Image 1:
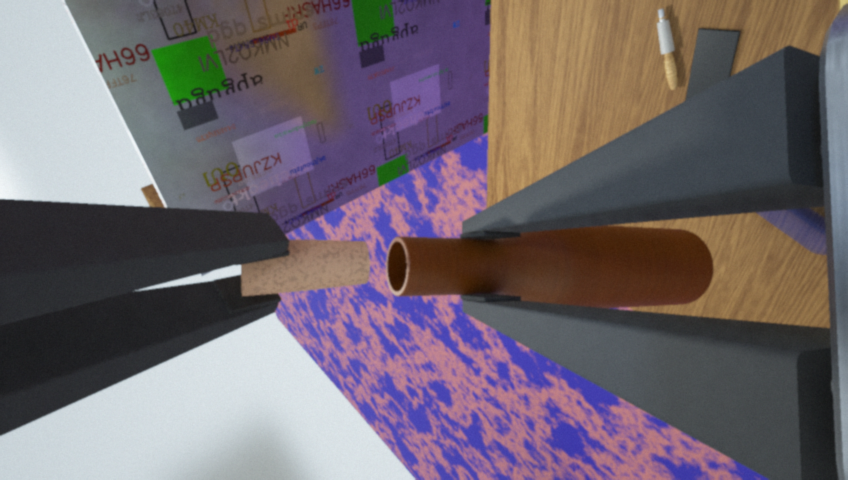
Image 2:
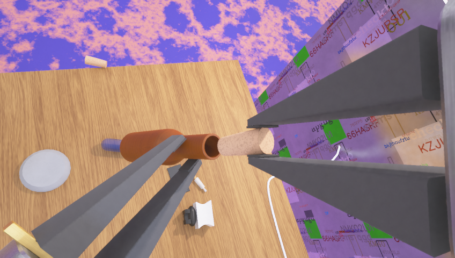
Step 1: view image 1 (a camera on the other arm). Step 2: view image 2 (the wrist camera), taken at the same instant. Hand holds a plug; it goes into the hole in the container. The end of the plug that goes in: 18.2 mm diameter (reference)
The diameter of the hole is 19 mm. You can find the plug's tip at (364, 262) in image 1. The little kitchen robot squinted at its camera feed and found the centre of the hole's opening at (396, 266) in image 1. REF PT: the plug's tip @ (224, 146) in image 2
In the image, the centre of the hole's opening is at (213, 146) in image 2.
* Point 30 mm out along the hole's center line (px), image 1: (317, 266)
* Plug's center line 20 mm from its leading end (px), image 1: (309, 264)
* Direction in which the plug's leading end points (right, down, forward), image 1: [0.94, -0.03, 0.35]
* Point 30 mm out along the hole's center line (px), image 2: (238, 146)
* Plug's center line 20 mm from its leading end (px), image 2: (242, 143)
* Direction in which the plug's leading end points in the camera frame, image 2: [-0.71, 0.15, 0.69]
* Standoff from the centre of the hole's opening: 12 mm
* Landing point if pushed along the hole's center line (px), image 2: (214, 146)
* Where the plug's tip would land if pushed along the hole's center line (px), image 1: (395, 262)

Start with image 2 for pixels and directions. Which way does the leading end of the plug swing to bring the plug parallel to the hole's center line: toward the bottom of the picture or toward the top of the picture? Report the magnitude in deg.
6 deg up

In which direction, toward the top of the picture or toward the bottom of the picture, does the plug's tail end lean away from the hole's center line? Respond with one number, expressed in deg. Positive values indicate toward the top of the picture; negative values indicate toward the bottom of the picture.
6

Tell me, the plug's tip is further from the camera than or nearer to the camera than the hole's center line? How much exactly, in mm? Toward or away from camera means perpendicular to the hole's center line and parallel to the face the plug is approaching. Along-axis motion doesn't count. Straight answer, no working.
2 mm further

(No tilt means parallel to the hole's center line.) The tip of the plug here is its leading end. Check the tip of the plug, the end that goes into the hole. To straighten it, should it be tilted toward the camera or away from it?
Away from it
